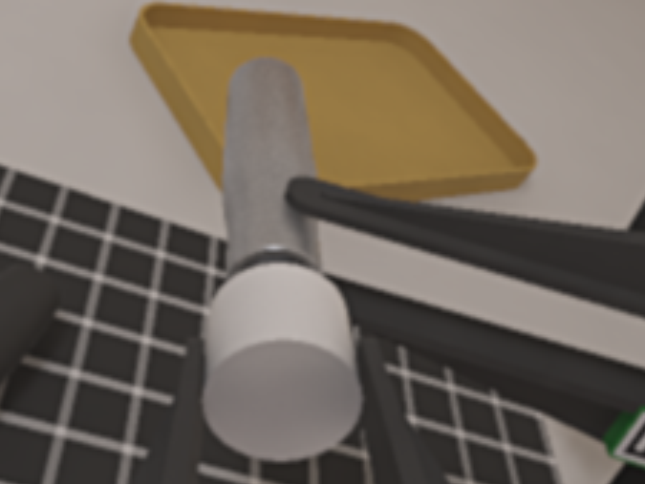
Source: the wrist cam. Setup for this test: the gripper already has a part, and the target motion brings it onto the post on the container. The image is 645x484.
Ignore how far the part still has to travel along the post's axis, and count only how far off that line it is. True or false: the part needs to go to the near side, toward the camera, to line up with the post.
False
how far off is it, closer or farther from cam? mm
closer, 3.6 mm
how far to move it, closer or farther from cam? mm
farther, 3.6 mm
